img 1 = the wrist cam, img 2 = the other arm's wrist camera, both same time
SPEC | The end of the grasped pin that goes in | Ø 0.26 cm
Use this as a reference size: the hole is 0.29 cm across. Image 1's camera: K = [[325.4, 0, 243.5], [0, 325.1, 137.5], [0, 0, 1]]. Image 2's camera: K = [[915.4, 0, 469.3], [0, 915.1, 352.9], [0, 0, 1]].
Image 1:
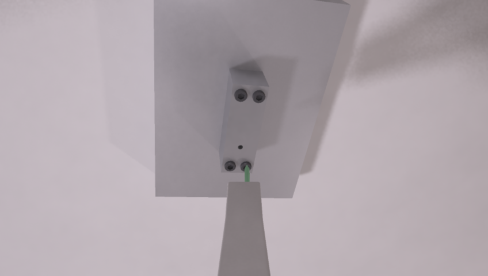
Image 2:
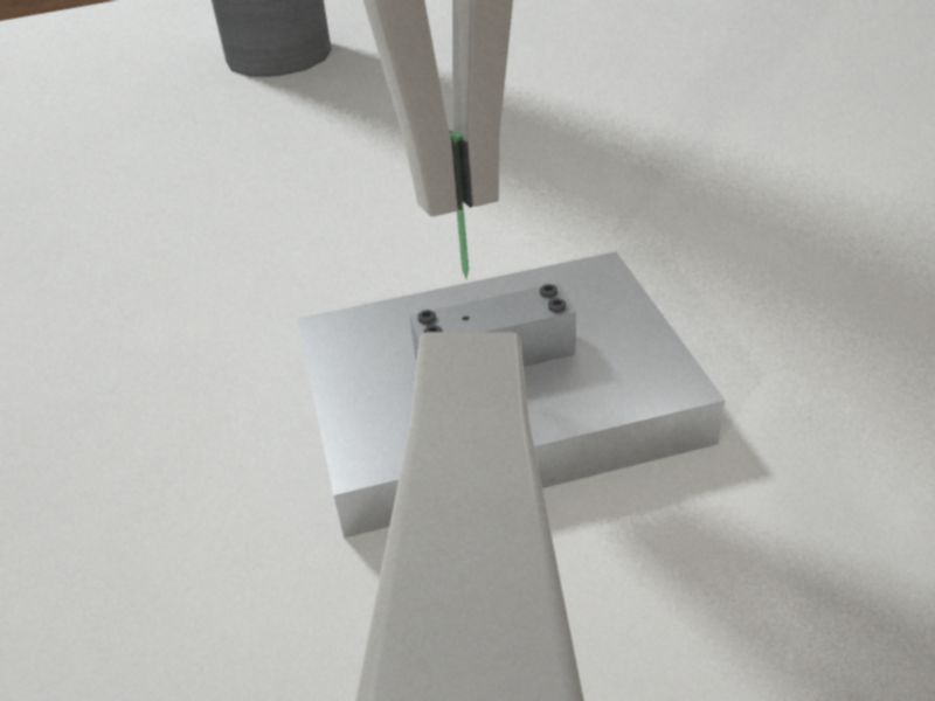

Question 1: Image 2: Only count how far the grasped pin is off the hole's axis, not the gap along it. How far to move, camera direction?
0.9 mm away from the camera.
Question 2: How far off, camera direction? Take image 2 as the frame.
0.9 mm too close to the camera.
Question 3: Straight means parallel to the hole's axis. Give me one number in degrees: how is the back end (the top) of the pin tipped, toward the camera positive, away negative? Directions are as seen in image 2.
-8°
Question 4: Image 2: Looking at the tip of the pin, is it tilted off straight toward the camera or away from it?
Toward
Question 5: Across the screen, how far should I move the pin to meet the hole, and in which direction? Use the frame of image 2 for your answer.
1.3 mm to the left
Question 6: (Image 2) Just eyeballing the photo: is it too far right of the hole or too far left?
It's too far right.
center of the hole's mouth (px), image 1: (240, 147)
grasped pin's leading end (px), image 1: (246, 165)
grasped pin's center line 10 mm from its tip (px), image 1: (247, 177)
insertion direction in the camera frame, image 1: [-0.13, -0.56, 0.82]
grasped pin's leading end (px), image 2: (466, 279)
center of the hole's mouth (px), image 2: (465, 318)
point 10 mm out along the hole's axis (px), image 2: (463, 295)
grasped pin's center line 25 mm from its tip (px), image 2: (460, 211)
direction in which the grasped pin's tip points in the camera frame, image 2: [0.08, 0.84, 0.53]
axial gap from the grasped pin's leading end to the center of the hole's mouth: 17.3 mm
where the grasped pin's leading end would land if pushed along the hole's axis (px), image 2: (469, 319)
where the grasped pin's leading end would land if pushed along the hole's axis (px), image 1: (242, 145)
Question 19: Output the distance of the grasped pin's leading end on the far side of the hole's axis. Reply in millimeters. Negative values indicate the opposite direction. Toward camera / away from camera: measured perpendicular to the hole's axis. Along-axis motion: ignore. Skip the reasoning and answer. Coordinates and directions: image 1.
-0.7
